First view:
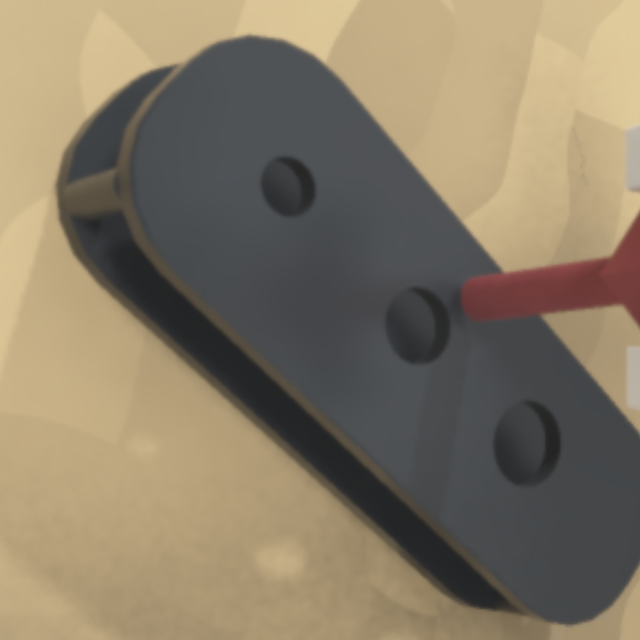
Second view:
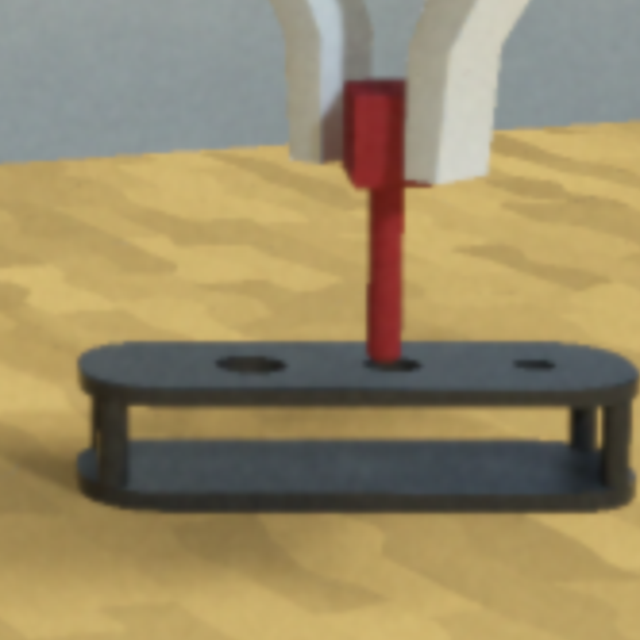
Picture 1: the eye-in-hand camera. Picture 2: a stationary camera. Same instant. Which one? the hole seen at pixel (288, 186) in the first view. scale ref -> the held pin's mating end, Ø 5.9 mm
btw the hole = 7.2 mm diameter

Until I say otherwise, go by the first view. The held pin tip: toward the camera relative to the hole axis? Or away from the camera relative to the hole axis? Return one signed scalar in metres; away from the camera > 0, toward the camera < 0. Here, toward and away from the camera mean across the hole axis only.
+0.022
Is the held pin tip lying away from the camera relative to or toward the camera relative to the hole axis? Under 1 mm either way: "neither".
Away
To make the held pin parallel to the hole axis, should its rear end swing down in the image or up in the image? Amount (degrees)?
Down, 1°
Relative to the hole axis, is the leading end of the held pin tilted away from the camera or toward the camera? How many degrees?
Toward, 4°
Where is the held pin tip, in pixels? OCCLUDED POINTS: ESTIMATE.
[473, 300]
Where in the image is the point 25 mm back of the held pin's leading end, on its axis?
[610, 281]
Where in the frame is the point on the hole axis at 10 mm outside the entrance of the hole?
[332, 176]
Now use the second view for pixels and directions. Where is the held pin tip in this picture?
[383, 358]
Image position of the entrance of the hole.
[534, 364]
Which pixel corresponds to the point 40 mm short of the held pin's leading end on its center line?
[387, 131]
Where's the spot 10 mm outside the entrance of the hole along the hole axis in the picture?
[536, 308]
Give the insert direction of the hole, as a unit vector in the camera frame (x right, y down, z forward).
[0.01, 0.99, 0.17]
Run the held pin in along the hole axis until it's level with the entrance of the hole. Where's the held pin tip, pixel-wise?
[383, 375]
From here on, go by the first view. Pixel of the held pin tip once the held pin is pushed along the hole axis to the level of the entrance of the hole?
[460, 301]
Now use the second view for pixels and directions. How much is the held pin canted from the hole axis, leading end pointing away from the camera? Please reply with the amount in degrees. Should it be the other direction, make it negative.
+4
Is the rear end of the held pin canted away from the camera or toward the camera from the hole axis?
Toward
